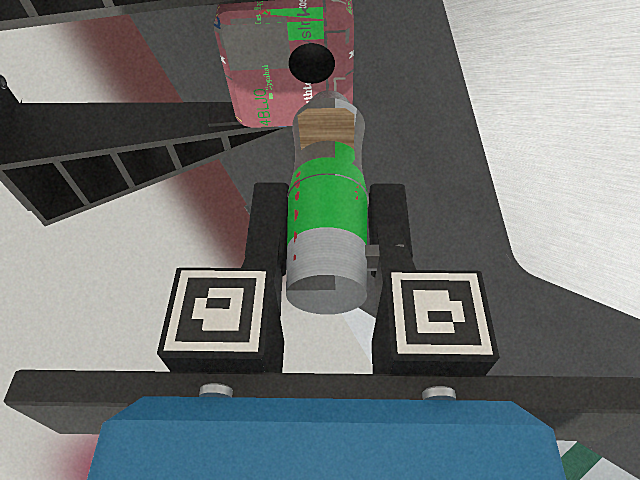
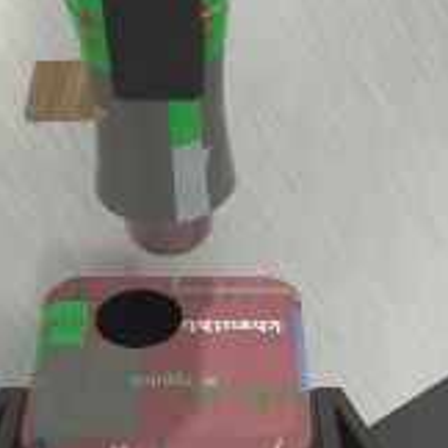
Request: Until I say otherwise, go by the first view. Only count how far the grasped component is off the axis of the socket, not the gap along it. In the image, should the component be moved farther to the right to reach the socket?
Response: No
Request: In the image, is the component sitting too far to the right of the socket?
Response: Yes
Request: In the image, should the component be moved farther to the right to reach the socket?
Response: No
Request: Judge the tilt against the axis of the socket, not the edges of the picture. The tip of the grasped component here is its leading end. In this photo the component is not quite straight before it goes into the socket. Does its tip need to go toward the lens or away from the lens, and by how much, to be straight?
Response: Toward the lens, 2°
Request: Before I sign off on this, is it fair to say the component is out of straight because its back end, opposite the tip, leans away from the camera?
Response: No
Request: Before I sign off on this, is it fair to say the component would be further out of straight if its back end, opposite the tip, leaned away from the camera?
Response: No
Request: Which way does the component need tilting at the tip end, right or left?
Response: Left
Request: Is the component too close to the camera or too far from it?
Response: Too far
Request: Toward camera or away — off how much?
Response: 4.8 mm away from the camera.
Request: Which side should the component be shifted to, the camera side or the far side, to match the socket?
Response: The camera side, 4.8 mm.
